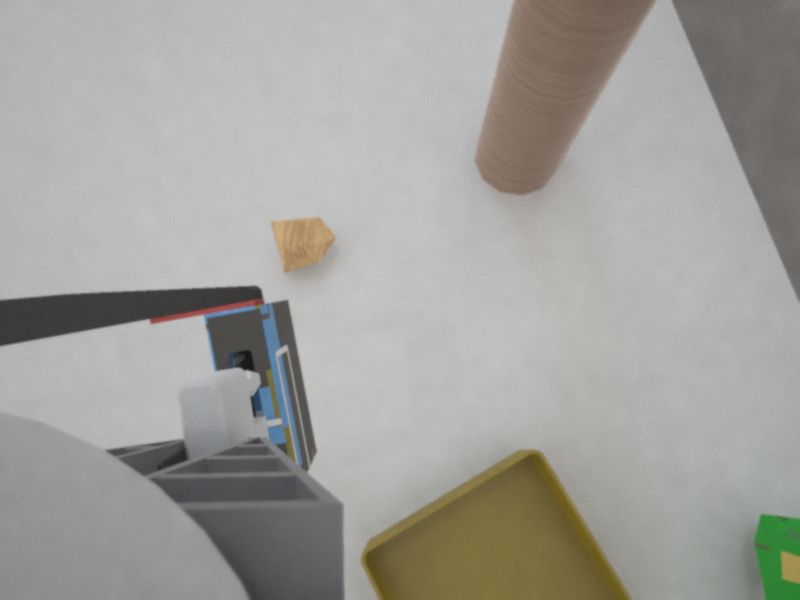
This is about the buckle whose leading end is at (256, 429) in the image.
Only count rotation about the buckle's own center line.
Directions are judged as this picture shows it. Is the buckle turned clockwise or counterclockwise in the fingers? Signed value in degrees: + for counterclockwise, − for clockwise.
8
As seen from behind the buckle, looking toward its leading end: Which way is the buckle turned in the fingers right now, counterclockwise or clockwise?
Counterclockwise
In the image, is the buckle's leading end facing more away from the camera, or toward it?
Away
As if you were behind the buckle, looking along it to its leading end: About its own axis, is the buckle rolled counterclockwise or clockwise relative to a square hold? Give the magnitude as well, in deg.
Counterclockwise, 8°
